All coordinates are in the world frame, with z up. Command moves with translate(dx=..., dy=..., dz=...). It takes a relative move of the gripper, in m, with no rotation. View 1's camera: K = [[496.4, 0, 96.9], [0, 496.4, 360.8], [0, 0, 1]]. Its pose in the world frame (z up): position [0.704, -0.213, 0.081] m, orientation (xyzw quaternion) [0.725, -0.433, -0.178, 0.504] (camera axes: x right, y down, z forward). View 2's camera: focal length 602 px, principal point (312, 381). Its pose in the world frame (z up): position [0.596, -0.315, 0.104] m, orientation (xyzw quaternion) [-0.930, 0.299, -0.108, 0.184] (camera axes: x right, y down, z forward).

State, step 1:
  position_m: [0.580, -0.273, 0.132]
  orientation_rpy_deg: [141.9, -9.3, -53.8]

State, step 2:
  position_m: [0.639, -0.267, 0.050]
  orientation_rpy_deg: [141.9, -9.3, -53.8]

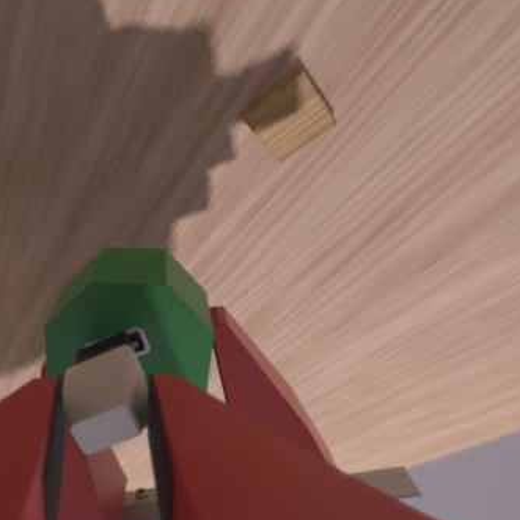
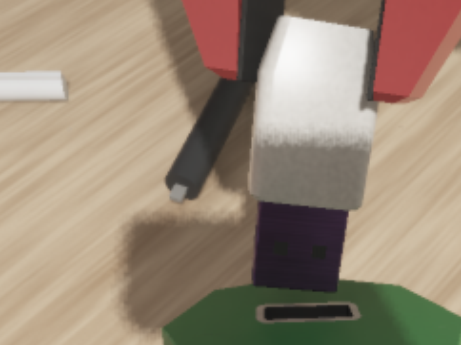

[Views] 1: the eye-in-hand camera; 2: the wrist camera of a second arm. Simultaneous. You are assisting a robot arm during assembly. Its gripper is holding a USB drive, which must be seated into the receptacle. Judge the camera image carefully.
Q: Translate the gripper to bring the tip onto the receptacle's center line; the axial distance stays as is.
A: translate(dx=0.001, dy=-0.003, dz=0.002)

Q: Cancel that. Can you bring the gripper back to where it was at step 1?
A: translate(dx=-0.059, dy=-0.006, dz=0.082)
